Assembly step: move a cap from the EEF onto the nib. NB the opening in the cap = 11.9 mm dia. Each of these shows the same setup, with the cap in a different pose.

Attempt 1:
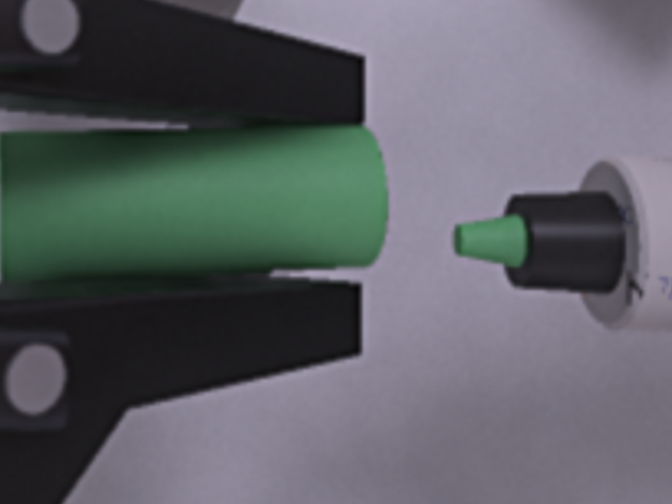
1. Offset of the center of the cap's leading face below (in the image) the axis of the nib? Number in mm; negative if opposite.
-4.3
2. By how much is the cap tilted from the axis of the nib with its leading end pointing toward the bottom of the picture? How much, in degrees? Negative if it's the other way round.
-3
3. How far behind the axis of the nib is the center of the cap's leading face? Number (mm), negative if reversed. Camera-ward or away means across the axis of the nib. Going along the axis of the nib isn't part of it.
-2.7
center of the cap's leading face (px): [364, 195]

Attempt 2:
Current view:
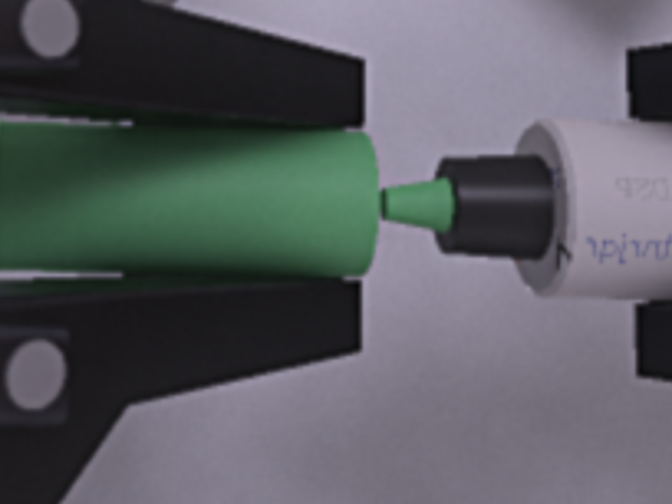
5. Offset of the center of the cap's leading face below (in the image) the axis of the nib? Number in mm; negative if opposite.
0.0
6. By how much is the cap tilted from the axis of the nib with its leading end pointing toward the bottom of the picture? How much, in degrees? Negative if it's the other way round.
0
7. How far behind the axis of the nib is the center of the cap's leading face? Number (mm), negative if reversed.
0.0
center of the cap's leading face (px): [363, 203]

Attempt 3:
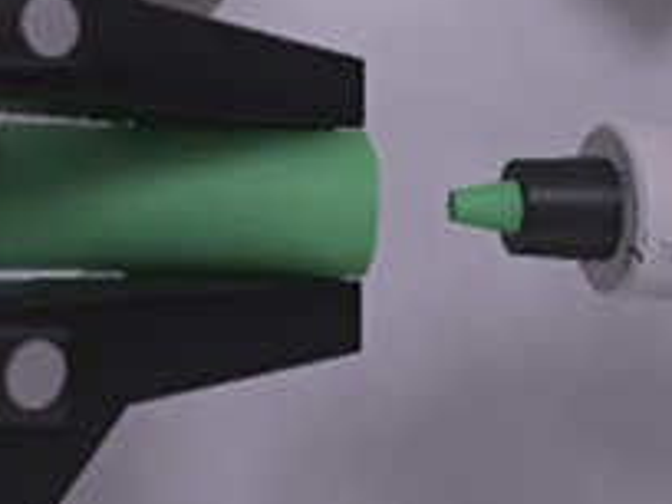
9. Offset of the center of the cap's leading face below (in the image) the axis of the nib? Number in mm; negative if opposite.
0.0
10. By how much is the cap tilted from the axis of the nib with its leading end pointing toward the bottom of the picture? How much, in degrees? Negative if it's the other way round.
0
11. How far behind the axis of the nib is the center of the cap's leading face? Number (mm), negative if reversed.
0.0
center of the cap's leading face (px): [363, 204]

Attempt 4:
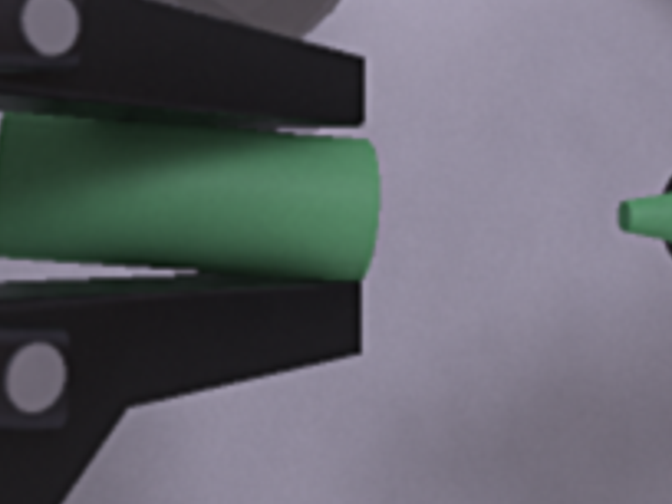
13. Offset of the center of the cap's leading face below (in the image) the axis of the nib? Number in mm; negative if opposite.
0.0
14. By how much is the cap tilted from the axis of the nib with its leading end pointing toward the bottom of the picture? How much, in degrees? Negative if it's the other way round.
3
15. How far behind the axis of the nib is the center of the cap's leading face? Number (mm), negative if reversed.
0.5
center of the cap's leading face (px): [363, 210]

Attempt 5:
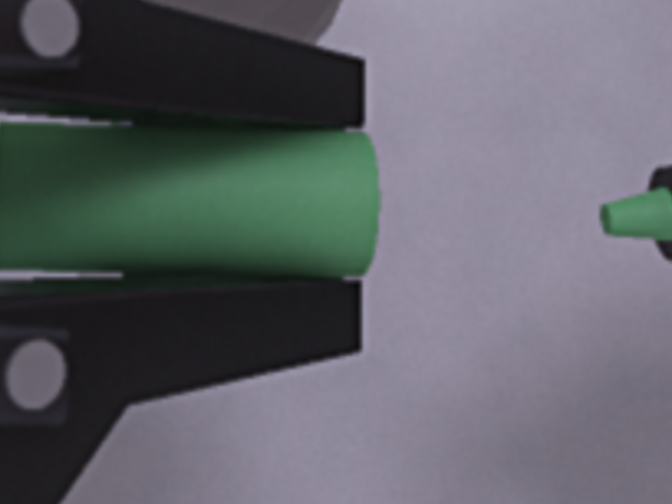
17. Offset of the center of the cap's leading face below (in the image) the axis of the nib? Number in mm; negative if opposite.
-3.7
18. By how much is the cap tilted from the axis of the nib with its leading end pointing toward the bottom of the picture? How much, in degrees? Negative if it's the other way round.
6
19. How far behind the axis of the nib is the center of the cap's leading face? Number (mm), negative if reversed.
-1.2
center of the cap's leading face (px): [363, 203]

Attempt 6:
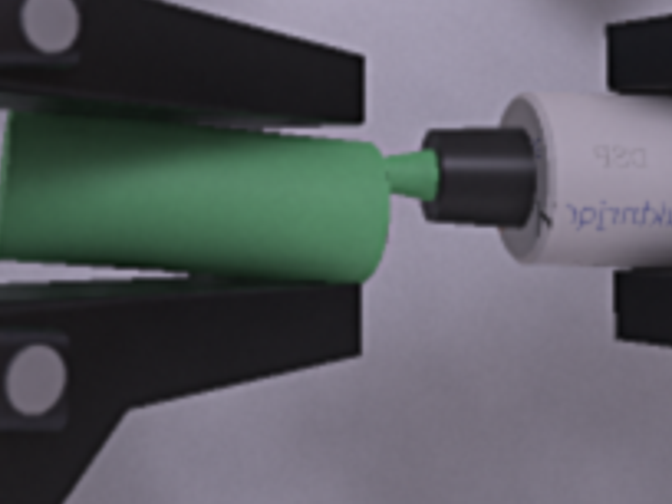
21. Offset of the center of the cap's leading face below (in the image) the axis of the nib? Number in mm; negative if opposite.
3.9
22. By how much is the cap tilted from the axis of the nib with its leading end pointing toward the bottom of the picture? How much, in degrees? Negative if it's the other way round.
4
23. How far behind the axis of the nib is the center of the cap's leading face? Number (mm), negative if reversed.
-2.8
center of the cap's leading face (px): [364, 213]

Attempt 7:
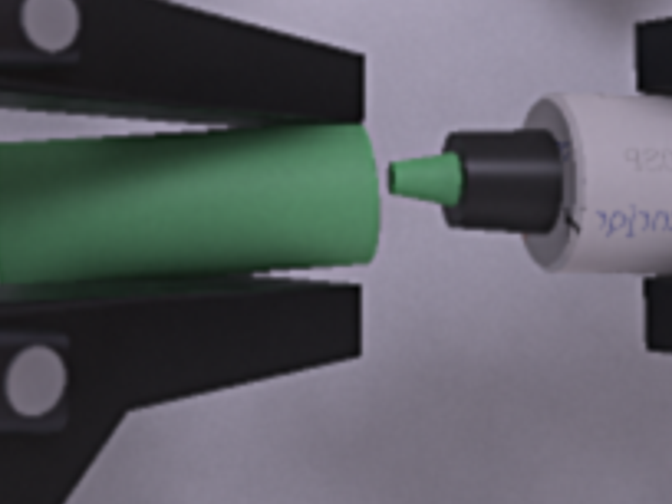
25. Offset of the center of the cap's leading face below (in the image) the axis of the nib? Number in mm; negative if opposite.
1.4
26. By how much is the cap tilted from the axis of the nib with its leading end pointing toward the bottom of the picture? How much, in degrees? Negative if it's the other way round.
-5
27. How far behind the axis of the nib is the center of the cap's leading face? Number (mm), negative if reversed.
0.7
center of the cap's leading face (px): [363, 191]

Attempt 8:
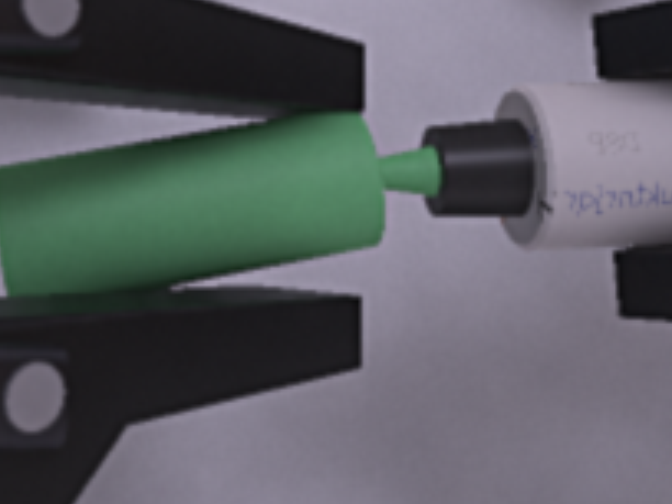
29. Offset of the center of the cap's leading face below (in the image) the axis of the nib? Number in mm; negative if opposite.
0.1
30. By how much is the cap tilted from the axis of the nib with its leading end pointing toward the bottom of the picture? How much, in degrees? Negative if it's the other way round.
-8
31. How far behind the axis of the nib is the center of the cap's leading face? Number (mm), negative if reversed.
-7.3
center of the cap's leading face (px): [363, 175]
